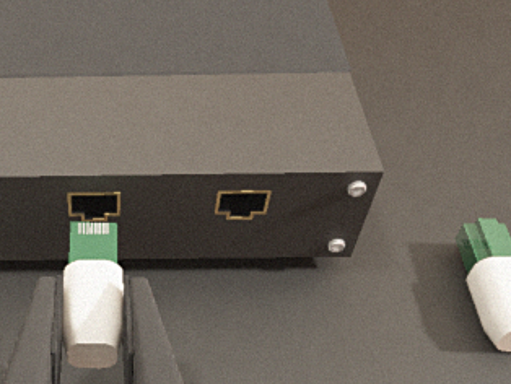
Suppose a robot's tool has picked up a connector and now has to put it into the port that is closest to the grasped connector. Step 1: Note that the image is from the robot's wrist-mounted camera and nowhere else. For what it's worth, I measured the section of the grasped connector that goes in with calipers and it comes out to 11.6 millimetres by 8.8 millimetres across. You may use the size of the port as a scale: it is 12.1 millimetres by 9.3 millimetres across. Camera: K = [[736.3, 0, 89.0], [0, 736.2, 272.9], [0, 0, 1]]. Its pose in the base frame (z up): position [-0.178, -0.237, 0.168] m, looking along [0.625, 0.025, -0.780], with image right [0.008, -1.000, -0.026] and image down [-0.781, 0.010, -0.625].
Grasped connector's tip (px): (93, 230)
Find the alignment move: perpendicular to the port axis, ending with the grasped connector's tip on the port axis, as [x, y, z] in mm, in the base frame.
[0.0, -0.1, 0.8]
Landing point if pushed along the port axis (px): (93, 206)
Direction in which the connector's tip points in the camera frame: [0.01, -0.77, 0.63]
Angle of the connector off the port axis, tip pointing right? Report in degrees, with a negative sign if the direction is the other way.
0
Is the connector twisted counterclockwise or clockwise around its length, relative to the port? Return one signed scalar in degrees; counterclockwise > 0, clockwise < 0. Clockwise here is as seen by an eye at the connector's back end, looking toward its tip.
-1
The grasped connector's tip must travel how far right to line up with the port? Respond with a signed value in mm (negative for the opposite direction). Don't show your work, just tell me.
0
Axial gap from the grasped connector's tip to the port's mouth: 9 mm
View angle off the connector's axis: 47 degrees
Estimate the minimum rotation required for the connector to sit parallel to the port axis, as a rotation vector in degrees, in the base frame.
[0, -1, 0]
